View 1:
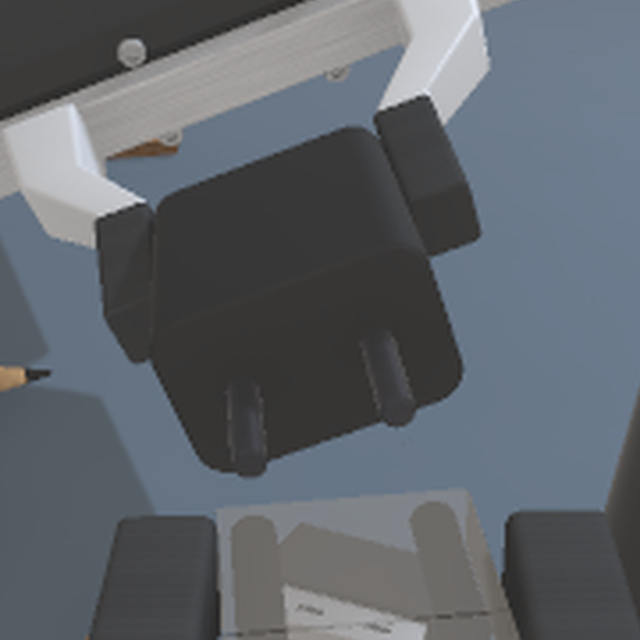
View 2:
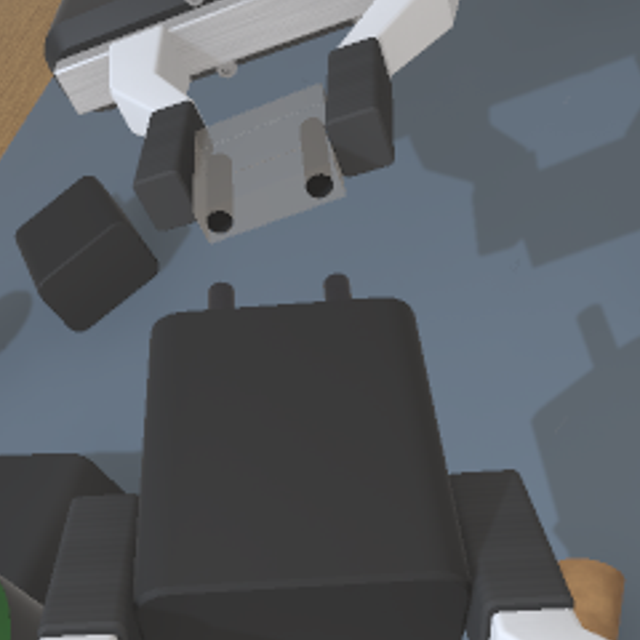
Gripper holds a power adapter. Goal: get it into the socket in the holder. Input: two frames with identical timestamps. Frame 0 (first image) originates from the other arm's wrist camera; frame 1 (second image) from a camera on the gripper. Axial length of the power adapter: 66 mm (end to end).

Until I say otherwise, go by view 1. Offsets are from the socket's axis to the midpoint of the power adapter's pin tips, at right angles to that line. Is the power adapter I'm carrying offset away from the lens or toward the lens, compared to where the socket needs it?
It's offset away from the lens.
